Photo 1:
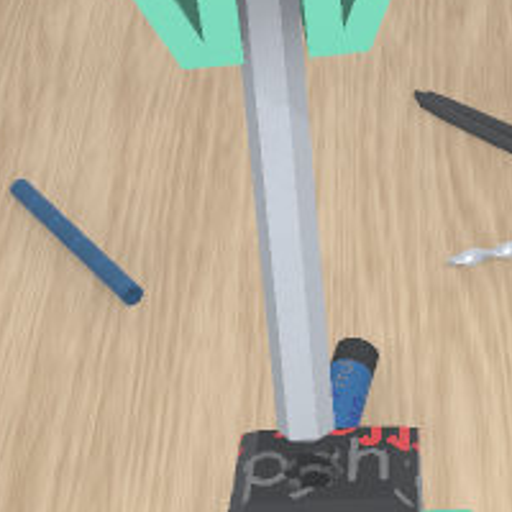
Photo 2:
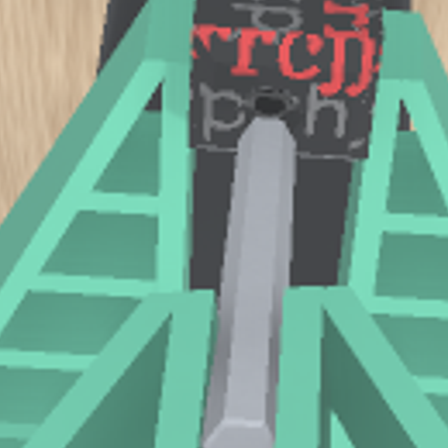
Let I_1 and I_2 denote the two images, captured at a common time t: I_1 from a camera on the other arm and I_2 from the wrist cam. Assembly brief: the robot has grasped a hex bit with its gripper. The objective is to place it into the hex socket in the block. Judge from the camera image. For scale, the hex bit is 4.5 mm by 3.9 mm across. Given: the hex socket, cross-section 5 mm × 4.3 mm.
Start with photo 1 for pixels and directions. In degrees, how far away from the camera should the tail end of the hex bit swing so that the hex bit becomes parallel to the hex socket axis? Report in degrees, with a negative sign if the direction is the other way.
-17

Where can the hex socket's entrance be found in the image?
(311,466)

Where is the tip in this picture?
(306,433)

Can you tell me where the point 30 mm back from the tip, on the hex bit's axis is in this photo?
(270,40)

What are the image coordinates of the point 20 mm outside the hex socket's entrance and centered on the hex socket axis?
(284,253)

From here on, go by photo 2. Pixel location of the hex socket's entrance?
(269,113)

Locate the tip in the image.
(267,140)

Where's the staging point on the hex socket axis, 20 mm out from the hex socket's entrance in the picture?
(258,288)

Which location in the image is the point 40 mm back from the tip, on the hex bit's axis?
(244,409)

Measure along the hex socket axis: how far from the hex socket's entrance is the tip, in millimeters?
3.4 mm

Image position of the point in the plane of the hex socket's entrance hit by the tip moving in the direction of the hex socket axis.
(269,112)

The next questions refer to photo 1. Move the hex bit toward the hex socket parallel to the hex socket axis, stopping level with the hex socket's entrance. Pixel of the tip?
(310,465)
